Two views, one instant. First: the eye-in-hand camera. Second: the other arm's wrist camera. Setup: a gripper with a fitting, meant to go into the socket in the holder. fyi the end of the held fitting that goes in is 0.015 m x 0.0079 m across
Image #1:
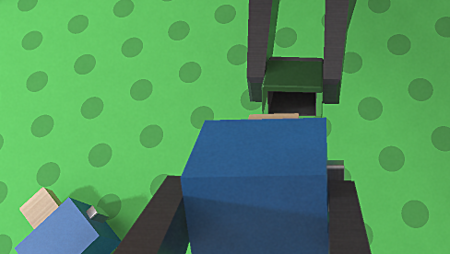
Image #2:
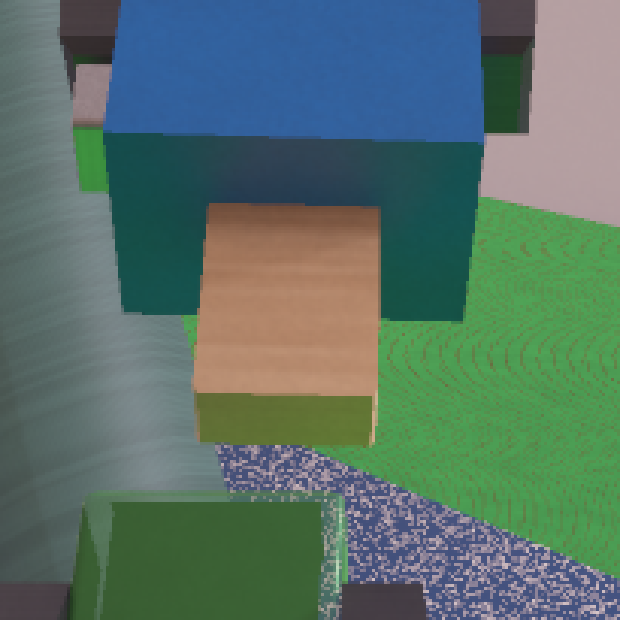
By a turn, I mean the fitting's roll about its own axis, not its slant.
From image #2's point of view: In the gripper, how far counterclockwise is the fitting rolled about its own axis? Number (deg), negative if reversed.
-2.9
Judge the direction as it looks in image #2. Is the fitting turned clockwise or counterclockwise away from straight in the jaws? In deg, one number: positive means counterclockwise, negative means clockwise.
-2.9
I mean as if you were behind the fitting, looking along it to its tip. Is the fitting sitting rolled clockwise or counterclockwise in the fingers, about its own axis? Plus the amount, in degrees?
Counterclockwise, 2.9 degrees
